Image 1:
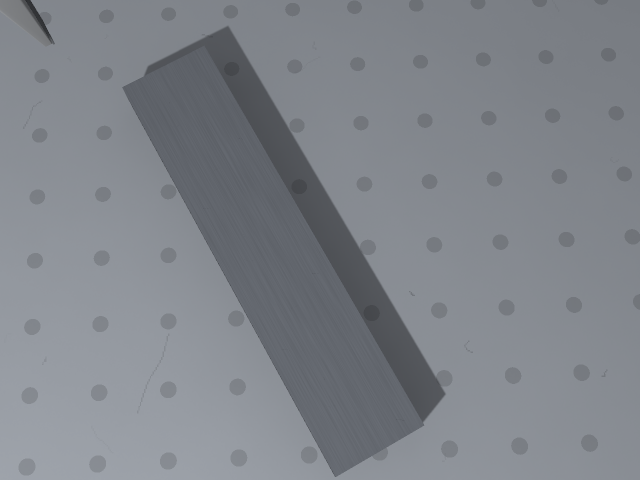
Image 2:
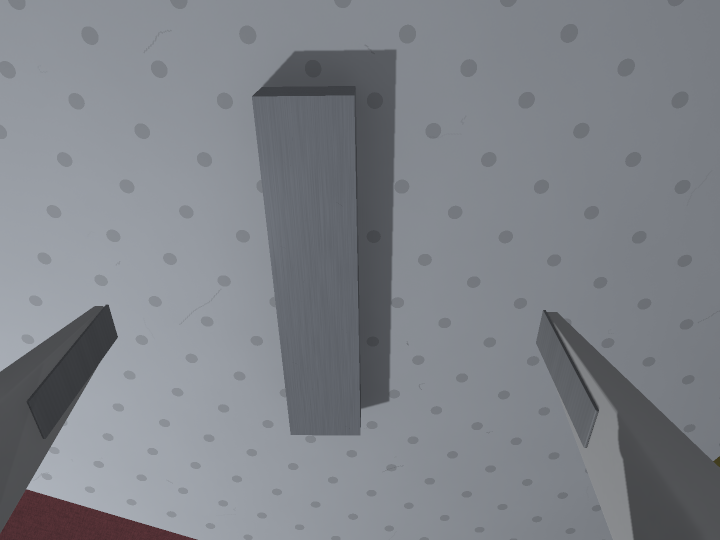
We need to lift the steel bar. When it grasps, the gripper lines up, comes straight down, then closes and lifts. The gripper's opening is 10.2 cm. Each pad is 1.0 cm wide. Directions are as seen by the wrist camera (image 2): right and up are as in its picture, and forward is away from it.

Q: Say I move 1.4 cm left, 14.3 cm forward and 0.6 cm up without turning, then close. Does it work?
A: Yes

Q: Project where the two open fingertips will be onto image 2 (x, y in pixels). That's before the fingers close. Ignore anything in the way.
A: (220, 281) and (415, 284)

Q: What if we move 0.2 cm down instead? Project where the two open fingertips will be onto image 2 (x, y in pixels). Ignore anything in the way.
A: (113, 327) and (539, 333)
